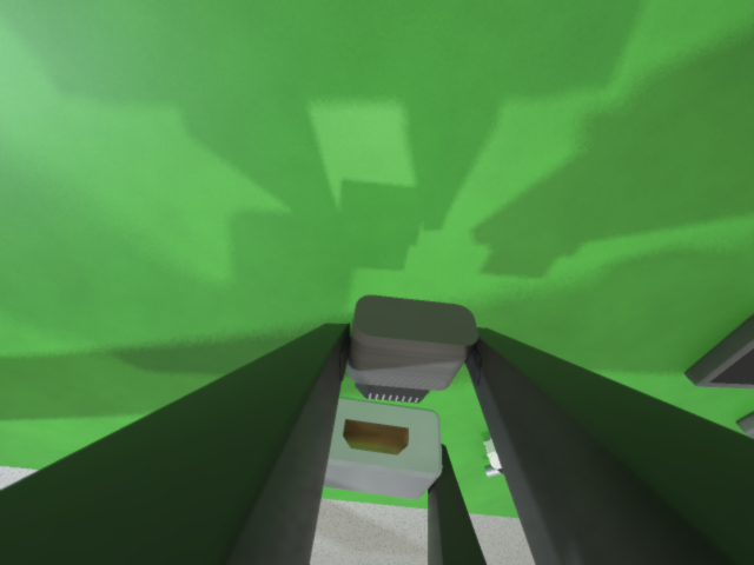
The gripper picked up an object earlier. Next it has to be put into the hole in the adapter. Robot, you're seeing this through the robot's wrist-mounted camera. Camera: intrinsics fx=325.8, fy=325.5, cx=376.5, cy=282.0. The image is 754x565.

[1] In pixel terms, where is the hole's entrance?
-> (375, 437)
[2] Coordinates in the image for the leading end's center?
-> (392, 387)
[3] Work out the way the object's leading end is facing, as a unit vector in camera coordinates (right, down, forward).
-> [-0.13, 0.69, 0.71]
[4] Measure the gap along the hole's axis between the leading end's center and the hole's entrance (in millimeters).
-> 29
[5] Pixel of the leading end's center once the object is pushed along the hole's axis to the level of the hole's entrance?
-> (382, 422)
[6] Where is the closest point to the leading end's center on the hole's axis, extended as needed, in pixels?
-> (384, 403)
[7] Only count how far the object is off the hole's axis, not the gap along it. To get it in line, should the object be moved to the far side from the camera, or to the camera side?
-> To the camera side, 6 mm.
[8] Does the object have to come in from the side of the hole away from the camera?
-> Yes
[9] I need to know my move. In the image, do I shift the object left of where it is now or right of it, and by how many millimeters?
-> Left of it, 1 mm
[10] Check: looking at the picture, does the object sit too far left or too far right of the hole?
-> Too far right
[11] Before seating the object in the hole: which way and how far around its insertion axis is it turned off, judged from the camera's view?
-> counterclockwise 4.2°
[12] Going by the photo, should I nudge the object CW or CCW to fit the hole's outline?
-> Nudge it 4.2° CW.
